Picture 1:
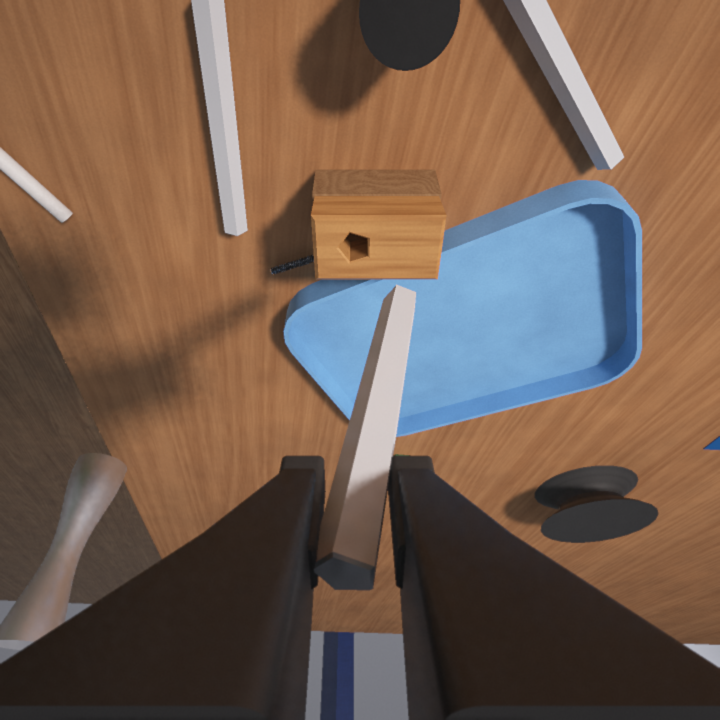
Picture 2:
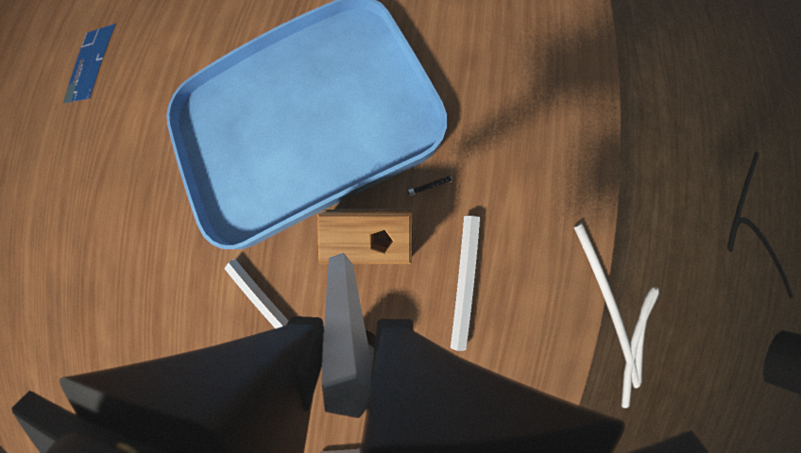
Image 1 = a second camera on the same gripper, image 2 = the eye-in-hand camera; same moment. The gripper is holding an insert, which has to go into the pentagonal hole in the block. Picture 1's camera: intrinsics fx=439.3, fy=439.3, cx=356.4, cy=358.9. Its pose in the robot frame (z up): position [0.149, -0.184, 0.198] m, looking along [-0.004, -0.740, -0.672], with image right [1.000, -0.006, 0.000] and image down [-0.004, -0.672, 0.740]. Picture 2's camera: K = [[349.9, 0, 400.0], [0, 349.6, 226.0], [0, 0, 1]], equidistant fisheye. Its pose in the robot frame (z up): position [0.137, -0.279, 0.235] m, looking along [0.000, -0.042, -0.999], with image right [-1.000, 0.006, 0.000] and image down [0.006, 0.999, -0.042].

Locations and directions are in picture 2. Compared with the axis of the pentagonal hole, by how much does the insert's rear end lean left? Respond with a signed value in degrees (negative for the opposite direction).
-10.2

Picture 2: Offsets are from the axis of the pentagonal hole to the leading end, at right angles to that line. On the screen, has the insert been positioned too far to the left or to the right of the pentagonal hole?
It has been positioned too far to the left.

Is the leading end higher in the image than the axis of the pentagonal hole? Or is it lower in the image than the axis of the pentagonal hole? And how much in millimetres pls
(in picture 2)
lower, 3.8 mm

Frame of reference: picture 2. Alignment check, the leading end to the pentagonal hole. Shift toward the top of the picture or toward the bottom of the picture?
up

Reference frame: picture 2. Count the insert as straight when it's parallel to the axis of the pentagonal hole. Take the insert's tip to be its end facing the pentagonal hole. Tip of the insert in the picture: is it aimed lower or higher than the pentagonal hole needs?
higher

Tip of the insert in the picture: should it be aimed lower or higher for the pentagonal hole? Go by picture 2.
lower

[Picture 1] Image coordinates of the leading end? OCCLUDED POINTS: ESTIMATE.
(401, 299)

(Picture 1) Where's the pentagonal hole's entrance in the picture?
(354, 248)

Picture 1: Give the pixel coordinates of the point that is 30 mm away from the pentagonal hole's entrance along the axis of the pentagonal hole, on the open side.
(354, 289)

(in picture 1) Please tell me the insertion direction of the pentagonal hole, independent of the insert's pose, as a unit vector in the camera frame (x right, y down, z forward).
[0.00, -0.64, 0.76]

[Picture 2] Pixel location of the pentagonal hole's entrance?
(381, 241)

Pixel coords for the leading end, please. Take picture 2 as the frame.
(340, 264)

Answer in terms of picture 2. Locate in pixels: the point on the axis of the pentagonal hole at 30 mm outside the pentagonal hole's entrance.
(377, 250)

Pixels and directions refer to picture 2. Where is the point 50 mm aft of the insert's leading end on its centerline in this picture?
(342, 315)

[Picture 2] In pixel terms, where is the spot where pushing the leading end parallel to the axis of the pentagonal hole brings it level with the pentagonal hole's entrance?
(353, 248)

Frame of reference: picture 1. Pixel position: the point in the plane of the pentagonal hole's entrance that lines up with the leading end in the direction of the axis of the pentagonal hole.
(392, 238)
